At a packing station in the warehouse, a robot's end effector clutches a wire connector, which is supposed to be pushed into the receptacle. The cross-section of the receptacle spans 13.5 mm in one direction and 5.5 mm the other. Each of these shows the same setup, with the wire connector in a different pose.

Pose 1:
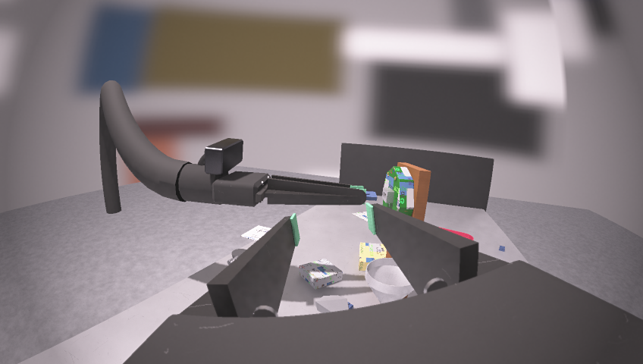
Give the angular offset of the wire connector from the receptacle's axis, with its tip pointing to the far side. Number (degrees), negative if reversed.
2.9
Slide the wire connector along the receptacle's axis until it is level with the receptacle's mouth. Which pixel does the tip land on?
[384, 196]
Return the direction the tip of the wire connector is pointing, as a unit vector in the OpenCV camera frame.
[1.00, 0.07, 0.07]

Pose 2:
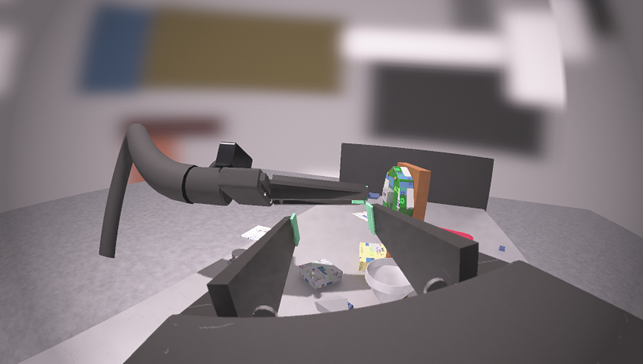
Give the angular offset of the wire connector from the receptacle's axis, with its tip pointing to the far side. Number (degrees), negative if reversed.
-0.7
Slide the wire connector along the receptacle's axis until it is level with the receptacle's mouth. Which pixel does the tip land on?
[384, 196]
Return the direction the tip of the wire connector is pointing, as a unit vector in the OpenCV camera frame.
[1.00, 0.09, 0.00]

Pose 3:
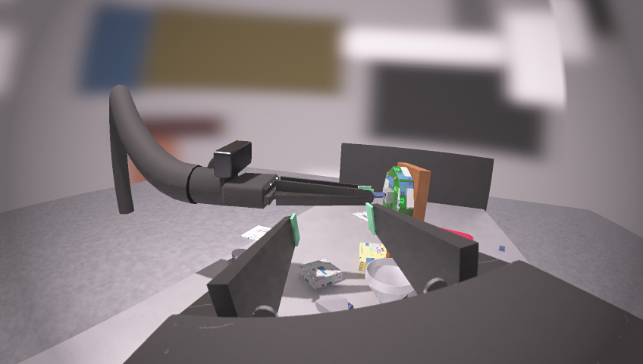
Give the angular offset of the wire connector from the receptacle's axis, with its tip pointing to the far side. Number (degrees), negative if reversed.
-0.7
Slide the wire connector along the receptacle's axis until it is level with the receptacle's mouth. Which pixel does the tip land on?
[384, 195]
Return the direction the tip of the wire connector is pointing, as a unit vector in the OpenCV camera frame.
[1.00, -0.03, 0.01]

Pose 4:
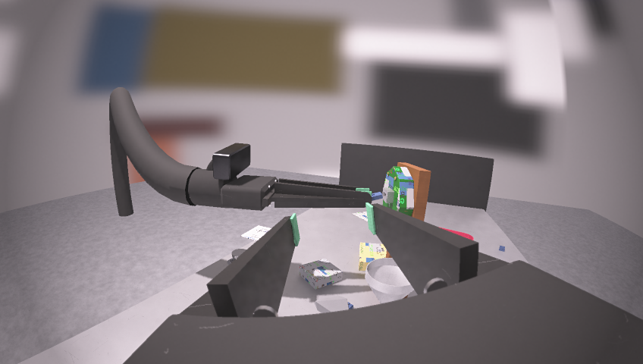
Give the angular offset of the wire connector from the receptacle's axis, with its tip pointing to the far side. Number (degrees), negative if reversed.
-4.1
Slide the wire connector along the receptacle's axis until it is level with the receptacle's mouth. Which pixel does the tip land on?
[384, 195]
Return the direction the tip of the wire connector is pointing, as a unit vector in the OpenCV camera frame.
[0.97, -0.23, -0.04]

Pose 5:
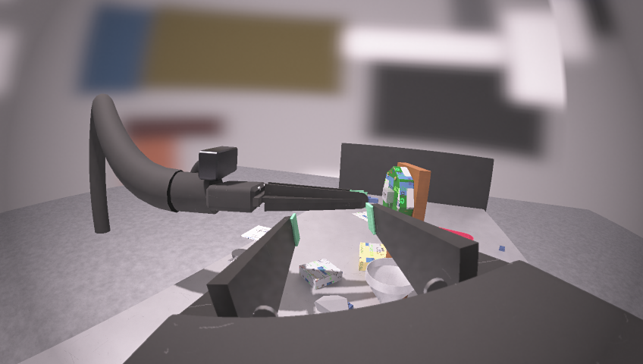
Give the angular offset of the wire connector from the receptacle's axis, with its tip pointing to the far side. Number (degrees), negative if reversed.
-8.3
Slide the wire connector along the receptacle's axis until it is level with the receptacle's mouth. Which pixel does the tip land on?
[387, 201]
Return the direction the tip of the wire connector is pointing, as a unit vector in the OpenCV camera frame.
[0.99, 0.08, -0.13]

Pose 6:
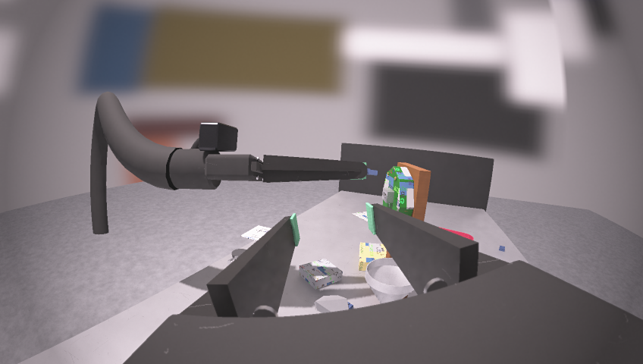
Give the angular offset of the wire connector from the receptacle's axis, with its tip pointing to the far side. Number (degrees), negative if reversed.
-8.6
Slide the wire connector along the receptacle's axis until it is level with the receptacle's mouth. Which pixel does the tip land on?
[389, 173]
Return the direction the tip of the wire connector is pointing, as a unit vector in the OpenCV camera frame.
[0.98, 0.12, -0.13]
